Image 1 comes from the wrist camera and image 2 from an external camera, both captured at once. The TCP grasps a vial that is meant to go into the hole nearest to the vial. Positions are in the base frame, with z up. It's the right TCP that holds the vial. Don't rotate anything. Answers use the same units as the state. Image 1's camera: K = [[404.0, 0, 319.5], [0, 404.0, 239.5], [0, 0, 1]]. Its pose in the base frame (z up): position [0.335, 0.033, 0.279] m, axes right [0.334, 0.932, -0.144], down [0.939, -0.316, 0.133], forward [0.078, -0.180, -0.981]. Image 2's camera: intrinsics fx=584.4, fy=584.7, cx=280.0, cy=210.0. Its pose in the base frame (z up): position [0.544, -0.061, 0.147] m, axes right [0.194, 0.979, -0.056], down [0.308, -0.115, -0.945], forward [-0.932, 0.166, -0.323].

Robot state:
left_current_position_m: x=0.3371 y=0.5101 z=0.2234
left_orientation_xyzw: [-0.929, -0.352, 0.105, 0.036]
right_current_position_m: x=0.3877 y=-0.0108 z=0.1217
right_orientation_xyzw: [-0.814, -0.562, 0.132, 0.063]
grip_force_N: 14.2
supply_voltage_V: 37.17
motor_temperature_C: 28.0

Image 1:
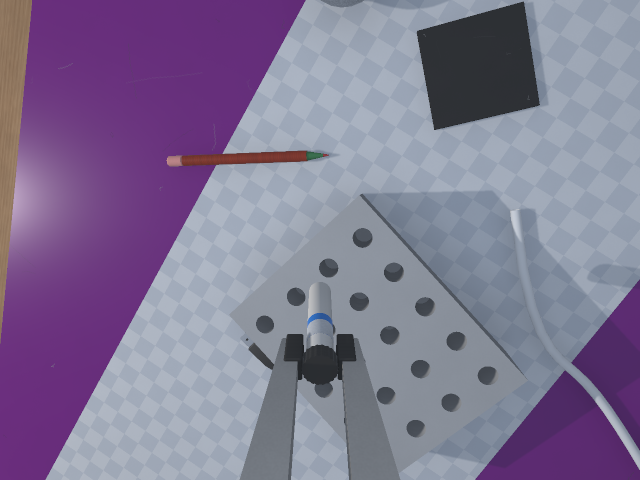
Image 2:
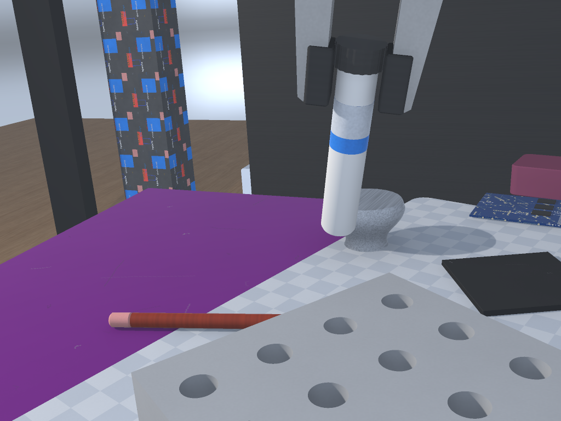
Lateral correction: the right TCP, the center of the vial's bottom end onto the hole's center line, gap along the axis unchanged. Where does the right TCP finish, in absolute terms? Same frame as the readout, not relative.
x=0.3840 y=-0.0098 z=0.1217
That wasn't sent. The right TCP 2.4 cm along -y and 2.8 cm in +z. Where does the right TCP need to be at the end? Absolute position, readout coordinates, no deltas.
x=0.3877 y=-0.0348 z=0.1497
